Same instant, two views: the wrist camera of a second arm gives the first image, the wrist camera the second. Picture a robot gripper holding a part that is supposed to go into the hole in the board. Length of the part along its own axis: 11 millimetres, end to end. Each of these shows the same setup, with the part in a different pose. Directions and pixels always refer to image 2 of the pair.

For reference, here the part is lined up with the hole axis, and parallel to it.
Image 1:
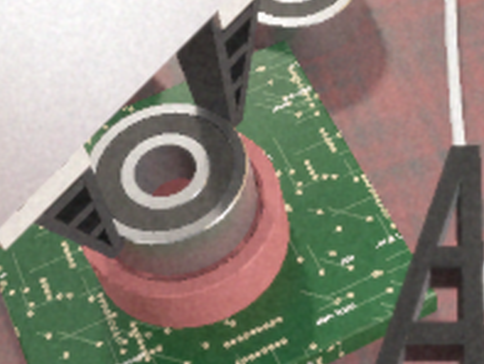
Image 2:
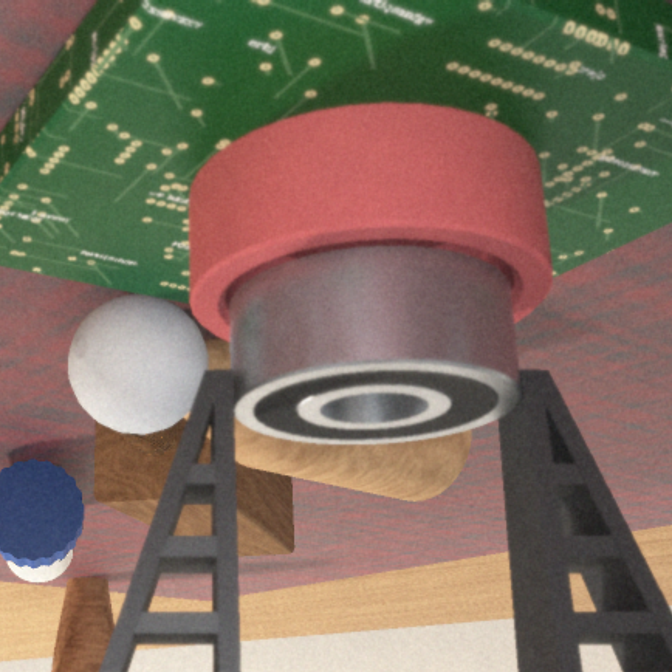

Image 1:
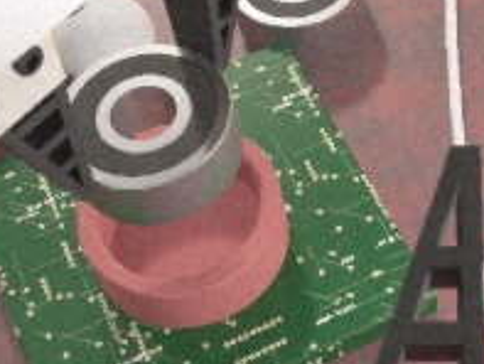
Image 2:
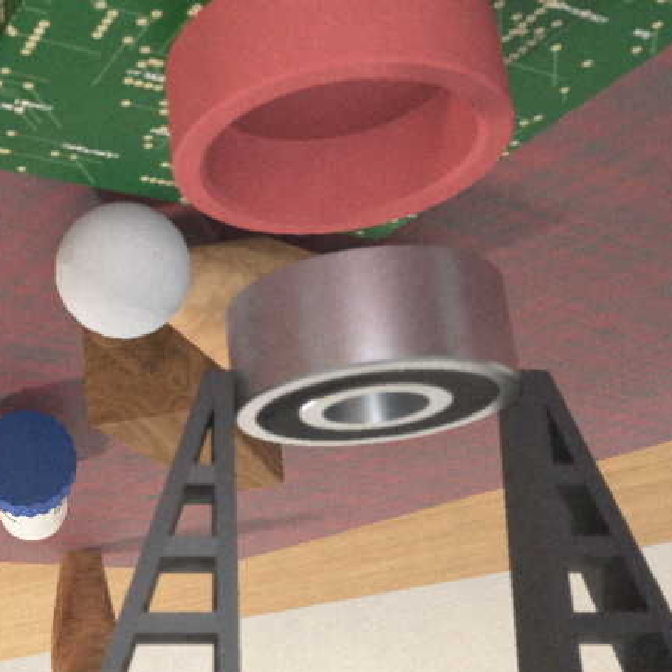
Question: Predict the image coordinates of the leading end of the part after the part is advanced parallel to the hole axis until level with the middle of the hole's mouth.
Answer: (341, 159)

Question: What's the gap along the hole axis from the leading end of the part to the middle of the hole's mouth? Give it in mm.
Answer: 16.8 mm
